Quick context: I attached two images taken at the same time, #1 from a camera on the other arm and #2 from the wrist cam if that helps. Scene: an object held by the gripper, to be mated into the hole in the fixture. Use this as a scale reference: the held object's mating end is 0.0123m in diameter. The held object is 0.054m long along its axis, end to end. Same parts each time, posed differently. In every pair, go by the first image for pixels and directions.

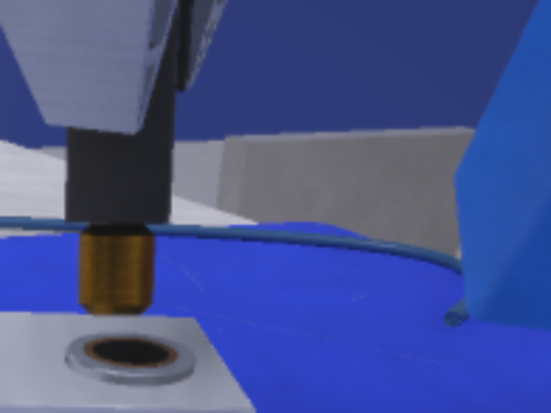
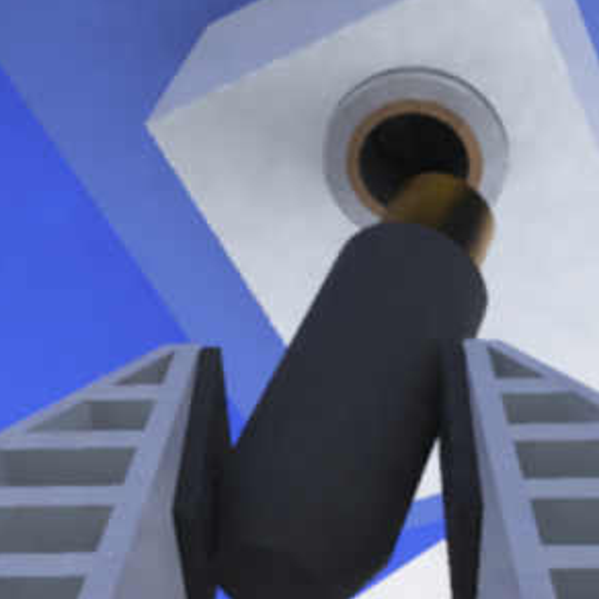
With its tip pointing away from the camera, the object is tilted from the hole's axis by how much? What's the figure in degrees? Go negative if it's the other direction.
-12
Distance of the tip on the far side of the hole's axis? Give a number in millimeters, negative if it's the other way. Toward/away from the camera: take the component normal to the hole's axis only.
-3.5
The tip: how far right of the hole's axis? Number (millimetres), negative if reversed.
-3.2
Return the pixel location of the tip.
(114, 314)
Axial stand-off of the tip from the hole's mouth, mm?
7.1 mm

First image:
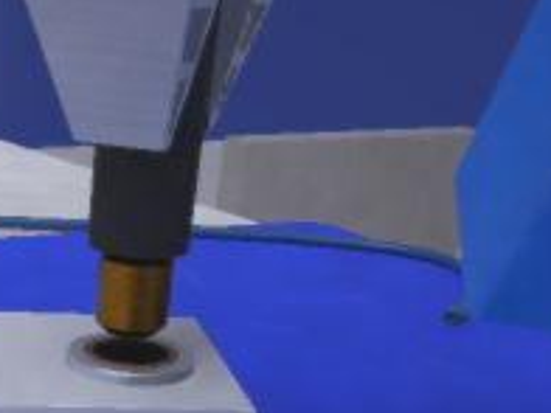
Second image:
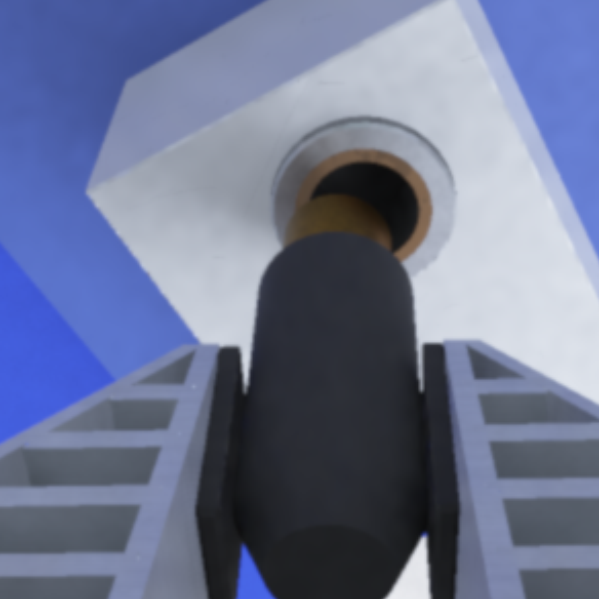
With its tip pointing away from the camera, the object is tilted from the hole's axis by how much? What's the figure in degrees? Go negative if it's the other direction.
0
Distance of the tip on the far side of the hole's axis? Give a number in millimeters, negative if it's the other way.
+3.4
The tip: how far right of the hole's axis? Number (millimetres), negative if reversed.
-0.5
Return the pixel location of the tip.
(129, 330)
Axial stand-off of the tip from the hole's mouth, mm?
2.5 mm
